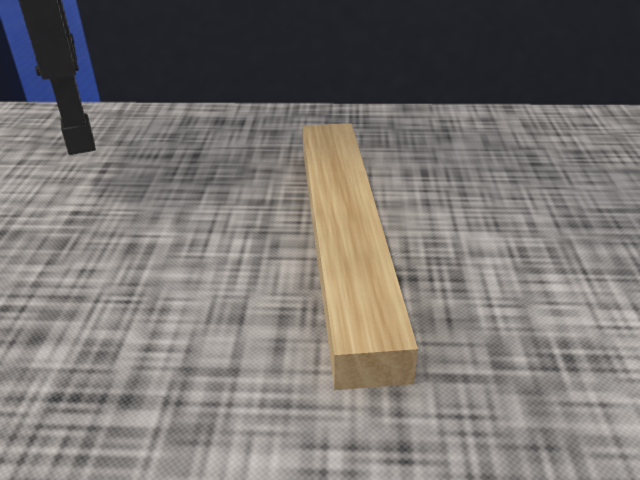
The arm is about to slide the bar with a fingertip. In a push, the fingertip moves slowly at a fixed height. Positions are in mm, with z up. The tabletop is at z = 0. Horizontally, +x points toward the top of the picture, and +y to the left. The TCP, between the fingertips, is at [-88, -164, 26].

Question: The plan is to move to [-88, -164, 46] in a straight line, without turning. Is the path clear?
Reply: Yes
